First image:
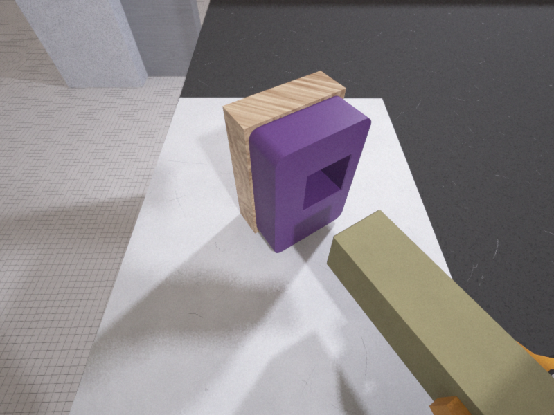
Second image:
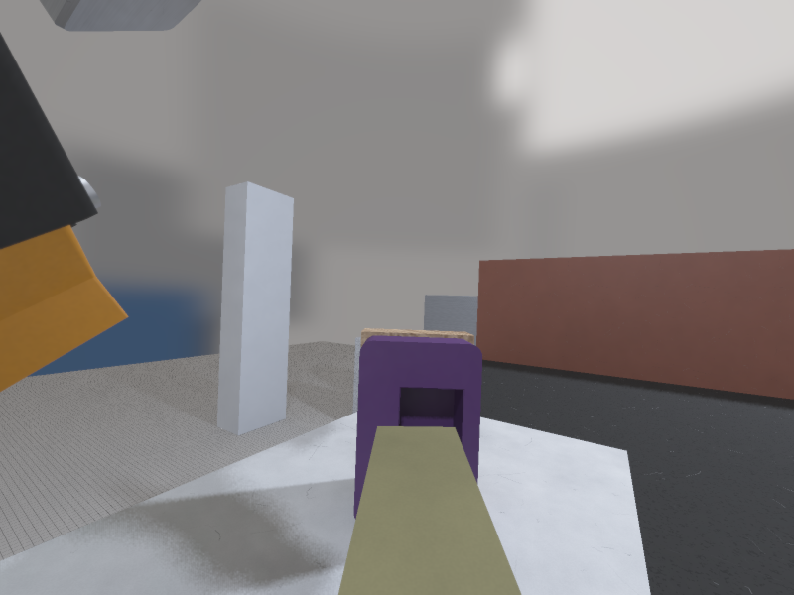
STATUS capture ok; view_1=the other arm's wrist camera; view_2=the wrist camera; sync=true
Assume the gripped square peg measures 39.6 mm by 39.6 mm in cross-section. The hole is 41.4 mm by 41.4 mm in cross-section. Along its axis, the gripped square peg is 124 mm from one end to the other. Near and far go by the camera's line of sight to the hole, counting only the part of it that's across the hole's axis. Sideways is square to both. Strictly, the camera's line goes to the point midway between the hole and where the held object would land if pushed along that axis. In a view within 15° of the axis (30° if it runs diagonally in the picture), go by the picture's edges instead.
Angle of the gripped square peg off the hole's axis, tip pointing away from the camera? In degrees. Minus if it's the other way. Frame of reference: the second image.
+1
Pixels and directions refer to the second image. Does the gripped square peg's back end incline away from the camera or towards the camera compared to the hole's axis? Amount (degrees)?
1 degree towards
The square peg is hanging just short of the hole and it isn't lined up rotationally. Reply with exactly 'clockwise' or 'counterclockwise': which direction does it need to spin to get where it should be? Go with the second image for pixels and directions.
clockwise
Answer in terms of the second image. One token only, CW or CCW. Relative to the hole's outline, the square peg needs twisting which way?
CW
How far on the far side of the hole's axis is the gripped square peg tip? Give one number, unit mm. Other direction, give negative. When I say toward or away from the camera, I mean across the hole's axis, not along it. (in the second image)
+3.0
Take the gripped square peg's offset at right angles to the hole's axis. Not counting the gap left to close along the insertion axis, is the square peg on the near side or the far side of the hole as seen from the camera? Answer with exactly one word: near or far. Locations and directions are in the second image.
far
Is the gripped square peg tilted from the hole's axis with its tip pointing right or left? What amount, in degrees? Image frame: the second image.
2 degrees right
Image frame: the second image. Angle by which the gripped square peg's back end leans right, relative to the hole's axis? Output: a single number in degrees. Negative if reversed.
-2
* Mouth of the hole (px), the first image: (326, 184)
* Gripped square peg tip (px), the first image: (351, 236)
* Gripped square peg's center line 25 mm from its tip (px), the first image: (375, 264)
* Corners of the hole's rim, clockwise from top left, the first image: (307, 176), (351, 154), (341, 189), (303, 211)
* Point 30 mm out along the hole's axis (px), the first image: (352, 209)
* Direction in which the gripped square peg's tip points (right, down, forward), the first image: [-0.52, -0.68, 0.51]
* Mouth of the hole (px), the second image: (431, 420)
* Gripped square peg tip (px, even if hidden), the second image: (415, 464)
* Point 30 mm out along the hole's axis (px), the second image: (437, 440)
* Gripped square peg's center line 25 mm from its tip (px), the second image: (417, 492)
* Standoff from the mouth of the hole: 44.4 mm
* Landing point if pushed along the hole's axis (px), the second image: (411, 429)
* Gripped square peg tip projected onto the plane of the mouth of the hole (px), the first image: (312, 196)
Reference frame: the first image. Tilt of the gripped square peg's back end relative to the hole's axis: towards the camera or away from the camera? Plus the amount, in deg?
2 degrees towards
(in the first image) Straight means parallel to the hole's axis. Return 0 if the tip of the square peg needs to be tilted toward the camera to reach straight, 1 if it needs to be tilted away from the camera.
0
